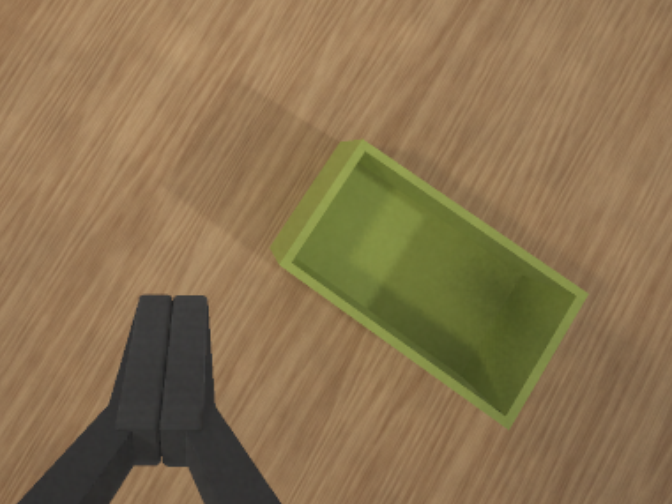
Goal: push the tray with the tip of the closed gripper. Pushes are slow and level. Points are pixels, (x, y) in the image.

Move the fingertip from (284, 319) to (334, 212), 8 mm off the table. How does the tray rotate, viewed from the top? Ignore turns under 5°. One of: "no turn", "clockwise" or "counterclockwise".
clockwise
